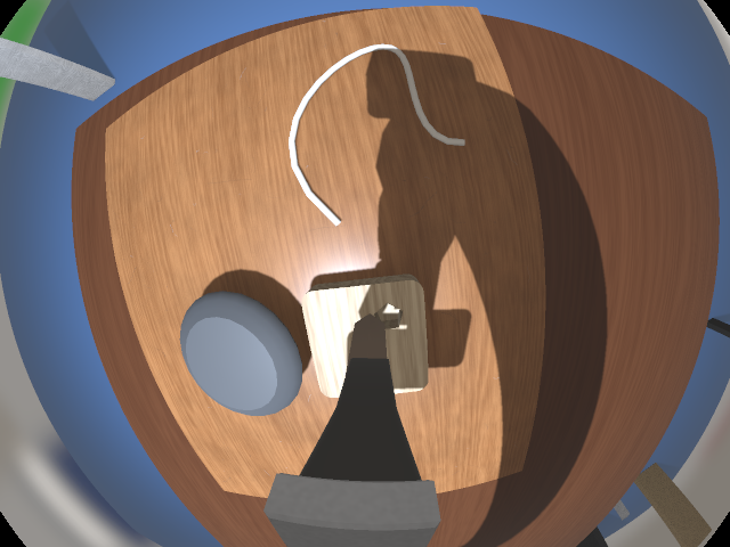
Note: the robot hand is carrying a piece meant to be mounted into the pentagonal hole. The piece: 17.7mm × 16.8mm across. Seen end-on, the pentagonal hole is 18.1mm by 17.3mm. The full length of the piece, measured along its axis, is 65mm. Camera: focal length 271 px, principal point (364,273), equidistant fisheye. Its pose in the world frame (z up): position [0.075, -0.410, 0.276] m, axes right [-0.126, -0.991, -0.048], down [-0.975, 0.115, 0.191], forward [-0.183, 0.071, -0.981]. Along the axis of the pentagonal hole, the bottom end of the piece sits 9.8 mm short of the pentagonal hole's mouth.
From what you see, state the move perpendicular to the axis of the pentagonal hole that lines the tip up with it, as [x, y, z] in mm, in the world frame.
[1.3, -12.0, 0.0]
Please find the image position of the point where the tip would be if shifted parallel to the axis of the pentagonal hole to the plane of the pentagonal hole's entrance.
(370,321)
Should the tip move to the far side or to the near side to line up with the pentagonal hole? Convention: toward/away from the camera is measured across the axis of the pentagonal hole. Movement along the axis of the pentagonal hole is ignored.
Near side
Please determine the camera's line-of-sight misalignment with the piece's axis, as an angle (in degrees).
25
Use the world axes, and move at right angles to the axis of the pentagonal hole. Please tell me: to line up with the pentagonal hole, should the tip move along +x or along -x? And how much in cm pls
0.13 cm +x
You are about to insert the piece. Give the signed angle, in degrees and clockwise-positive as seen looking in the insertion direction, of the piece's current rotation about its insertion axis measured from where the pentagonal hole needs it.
+7°
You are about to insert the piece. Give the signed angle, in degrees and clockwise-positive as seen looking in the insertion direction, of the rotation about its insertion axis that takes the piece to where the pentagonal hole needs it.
-7°
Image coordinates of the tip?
(369,327)
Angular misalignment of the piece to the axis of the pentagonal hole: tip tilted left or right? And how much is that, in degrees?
0°
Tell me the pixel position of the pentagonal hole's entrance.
(388,317)
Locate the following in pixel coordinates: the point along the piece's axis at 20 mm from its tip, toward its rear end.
(368,343)
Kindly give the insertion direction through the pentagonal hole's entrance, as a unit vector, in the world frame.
[0.00, 0.00, -1.00]
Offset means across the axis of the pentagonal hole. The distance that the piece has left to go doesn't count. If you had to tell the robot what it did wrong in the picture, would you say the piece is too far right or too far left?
I'd say it's too far left.
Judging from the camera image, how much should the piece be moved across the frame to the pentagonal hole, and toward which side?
11.8 mm toward the right
